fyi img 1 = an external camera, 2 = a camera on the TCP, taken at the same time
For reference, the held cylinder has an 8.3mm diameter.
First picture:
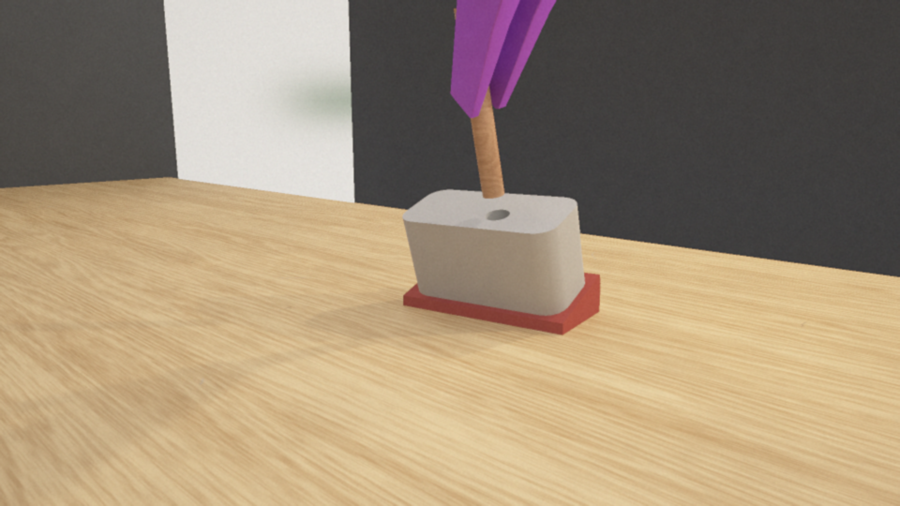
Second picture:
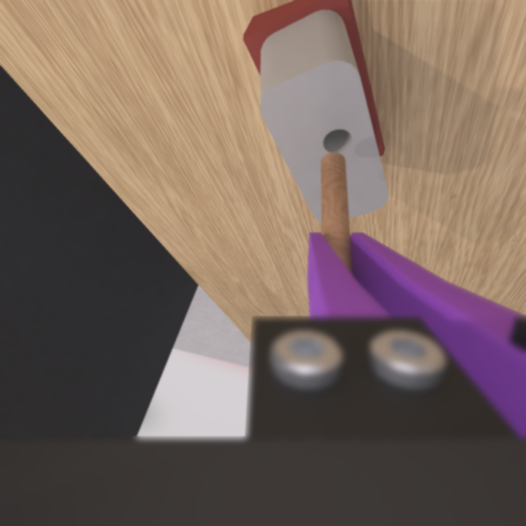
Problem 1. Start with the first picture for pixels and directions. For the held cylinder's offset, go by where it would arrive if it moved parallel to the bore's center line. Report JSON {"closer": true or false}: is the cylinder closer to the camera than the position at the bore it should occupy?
{"closer": false}
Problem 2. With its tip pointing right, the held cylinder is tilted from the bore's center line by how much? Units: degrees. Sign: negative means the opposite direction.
-1
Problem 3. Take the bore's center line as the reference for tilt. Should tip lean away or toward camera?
away
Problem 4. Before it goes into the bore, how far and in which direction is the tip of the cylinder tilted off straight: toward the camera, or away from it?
6° toward the camera
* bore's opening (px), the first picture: (497, 214)
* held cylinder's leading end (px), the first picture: (493, 195)
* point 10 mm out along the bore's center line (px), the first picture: (493, 190)
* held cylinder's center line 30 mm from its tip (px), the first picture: (481, 116)
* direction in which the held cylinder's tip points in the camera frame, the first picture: [0.16, 0.93, 0.34]
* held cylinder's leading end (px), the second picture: (332, 161)
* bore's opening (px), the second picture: (337, 141)
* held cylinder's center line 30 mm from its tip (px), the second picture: (335, 236)
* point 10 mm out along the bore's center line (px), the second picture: (341, 161)
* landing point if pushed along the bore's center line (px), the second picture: (330, 149)
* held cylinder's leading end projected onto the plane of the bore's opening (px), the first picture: (496, 211)
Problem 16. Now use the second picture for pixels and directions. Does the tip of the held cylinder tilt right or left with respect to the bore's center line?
right
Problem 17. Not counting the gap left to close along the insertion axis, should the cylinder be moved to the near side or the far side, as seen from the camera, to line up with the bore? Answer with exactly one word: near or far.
near
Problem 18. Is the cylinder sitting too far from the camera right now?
Yes
